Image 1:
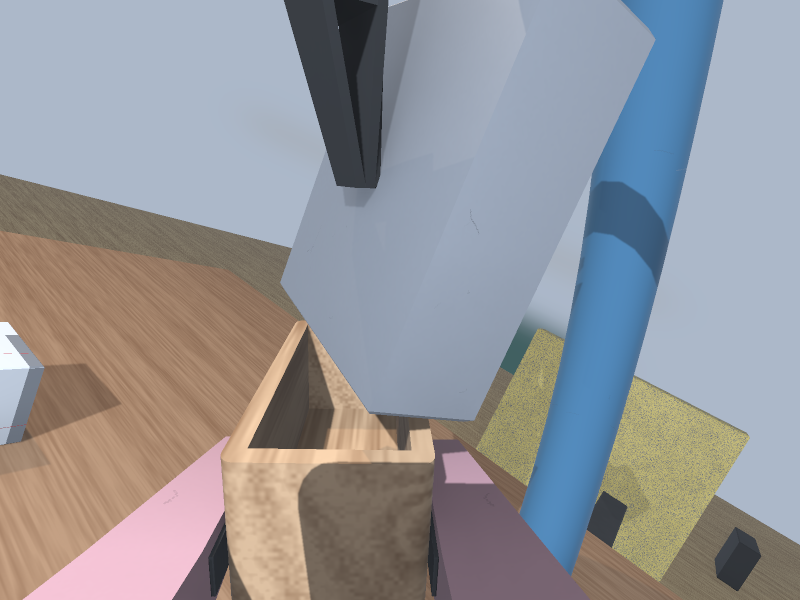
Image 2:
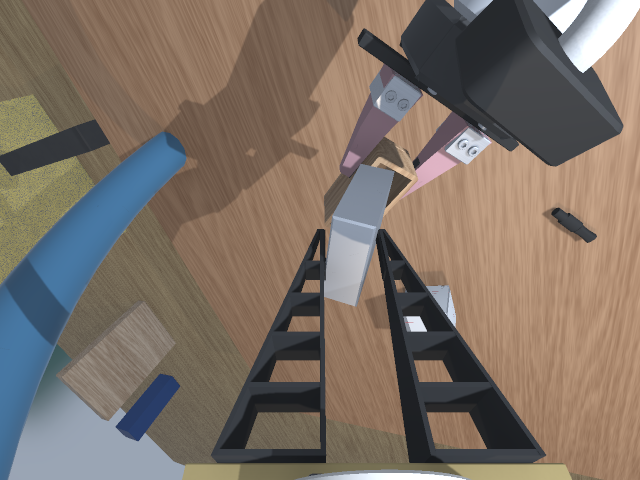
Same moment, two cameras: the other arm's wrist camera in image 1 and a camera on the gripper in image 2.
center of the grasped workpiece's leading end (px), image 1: (358, 343)
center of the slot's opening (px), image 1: (345, 369)
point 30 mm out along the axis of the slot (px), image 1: (346, 216)
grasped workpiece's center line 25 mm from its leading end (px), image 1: (408, 218)
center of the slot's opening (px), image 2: (368, 203)
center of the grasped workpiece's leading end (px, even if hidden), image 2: (369, 205)
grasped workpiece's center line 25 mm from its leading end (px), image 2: (360, 227)
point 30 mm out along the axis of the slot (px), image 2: (374, 236)
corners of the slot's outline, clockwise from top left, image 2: (380, 162), (411, 180), (358, 236), (330, 223)
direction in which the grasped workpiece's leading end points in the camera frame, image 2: [0.30, -0.56, 0.77]
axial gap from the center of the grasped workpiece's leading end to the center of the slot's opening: 7 mm
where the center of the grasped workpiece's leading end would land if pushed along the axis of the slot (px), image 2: (368, 198)
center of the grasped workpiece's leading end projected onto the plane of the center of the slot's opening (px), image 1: (357, 377)
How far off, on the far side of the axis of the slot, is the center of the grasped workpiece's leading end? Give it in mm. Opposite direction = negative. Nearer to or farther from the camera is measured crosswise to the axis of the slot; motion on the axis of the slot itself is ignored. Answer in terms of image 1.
-3
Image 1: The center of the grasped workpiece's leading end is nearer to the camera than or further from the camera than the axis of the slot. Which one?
nearer
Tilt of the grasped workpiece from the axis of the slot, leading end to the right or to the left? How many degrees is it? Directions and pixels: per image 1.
20 degrees left
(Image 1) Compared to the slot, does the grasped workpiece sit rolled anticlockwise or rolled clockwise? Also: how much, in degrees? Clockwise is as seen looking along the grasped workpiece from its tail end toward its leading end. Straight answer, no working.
26 degrees anticlockwise
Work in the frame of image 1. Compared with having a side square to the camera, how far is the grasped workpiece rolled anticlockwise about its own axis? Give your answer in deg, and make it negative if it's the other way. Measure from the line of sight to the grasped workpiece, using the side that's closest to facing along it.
+31
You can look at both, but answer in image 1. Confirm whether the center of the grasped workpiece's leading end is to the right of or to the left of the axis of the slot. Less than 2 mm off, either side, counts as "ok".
right
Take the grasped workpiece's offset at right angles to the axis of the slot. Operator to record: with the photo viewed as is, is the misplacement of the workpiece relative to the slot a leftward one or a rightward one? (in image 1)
Rightward
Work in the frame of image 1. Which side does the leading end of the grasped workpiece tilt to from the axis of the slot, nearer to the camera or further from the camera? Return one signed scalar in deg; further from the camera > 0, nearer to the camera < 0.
-1
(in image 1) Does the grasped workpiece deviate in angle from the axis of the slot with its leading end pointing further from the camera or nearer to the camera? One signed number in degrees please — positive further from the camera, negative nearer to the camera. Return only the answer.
-1
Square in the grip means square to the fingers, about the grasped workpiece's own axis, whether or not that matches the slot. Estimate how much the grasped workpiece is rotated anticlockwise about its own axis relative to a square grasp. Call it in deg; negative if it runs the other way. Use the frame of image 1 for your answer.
-6
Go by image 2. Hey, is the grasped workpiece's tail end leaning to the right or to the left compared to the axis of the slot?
left
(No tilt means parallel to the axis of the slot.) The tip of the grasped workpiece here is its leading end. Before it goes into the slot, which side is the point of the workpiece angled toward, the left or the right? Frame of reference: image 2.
It's angled toward the right.
